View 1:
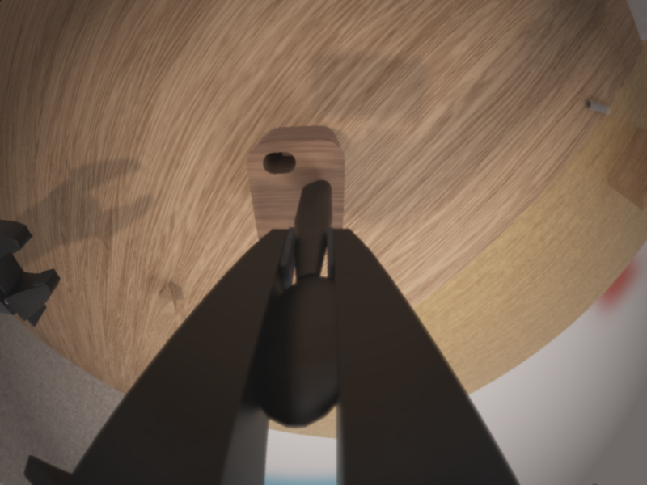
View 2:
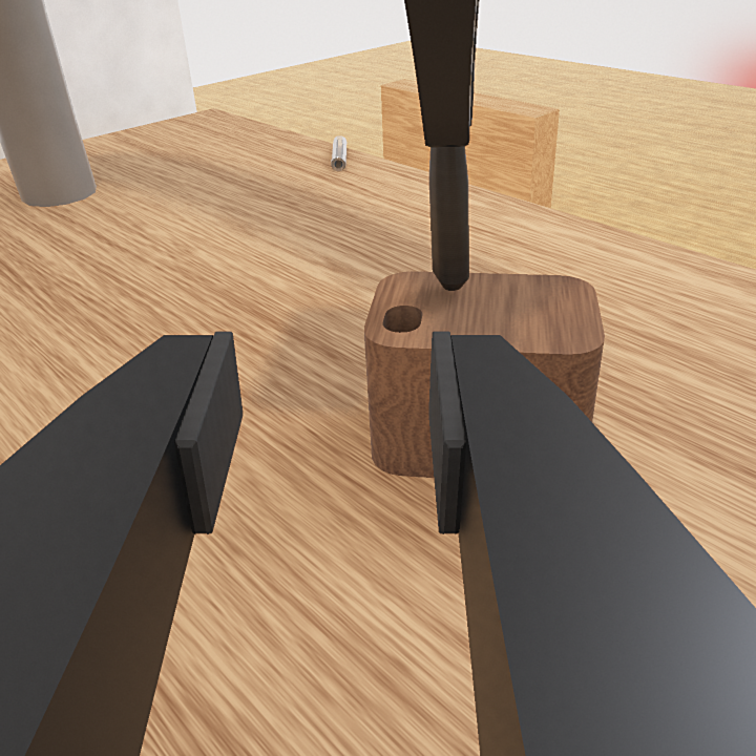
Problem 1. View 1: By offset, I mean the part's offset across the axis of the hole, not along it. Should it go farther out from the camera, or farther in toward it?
Farther in toward the camera, 9 mm.
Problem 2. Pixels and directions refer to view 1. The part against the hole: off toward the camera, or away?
away
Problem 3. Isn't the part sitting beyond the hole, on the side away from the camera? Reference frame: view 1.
Yes
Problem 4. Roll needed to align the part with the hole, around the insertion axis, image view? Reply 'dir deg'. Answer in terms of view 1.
cw 22
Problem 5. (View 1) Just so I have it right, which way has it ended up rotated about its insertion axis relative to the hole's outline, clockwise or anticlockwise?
Anticlockwise
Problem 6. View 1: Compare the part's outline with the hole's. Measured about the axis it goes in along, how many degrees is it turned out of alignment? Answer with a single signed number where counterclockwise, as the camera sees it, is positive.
+22 degrees
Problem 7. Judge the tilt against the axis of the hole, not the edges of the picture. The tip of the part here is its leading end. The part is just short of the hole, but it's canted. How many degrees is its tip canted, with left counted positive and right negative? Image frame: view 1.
-3°
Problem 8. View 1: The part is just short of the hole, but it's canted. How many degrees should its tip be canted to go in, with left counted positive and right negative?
+3°
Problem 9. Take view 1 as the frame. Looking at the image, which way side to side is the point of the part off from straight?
Right
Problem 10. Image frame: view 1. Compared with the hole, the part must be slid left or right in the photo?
Left
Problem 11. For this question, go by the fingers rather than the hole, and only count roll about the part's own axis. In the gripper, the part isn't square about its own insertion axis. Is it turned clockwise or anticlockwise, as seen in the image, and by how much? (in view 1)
anticlockwise, 22°
